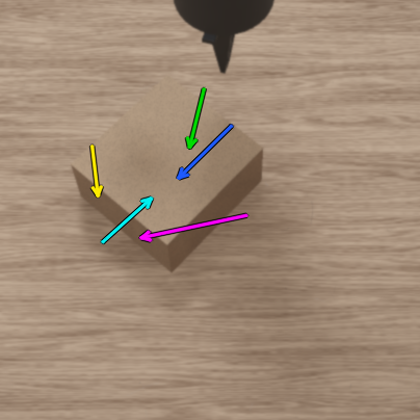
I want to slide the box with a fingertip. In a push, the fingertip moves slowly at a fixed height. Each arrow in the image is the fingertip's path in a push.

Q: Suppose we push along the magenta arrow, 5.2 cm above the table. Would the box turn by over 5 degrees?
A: Yes.

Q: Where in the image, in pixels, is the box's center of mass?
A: [169, 172]

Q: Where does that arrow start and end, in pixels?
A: From [246, 215] to [141, 237]
